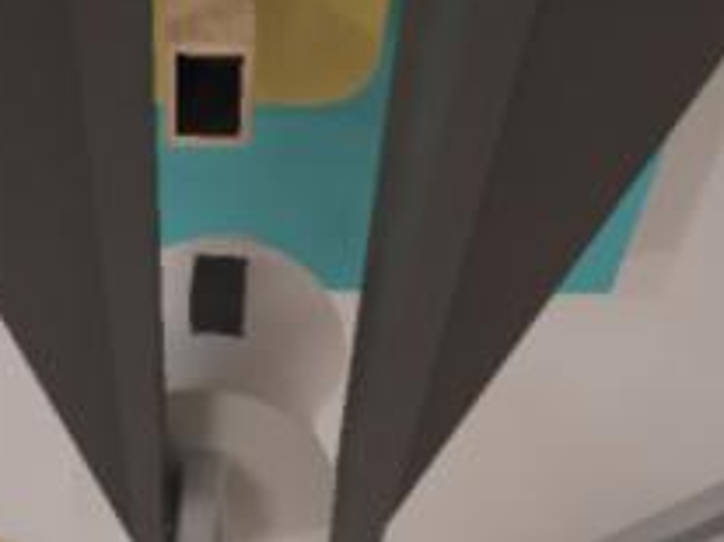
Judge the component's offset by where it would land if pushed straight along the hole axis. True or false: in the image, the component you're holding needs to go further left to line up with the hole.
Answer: True
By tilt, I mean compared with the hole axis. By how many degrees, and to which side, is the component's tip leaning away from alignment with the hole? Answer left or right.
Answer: 5.0 degrees, right
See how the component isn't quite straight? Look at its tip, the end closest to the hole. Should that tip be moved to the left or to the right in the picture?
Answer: Left
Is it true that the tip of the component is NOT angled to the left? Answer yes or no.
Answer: yes
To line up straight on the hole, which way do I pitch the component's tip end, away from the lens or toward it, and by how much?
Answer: Toward the lens, 4.9°
